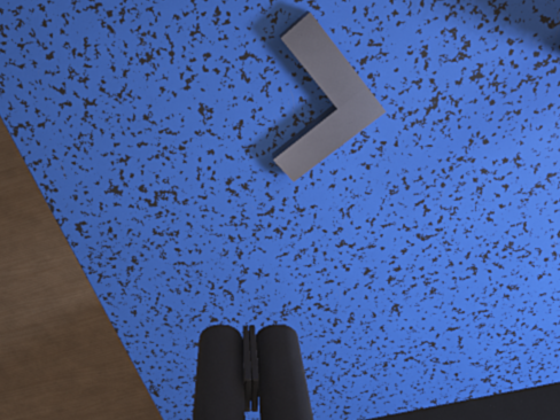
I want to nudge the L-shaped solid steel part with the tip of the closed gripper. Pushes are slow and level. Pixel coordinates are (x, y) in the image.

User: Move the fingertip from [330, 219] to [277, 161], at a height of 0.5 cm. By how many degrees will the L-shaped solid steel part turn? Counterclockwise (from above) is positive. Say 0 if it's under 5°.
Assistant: -20
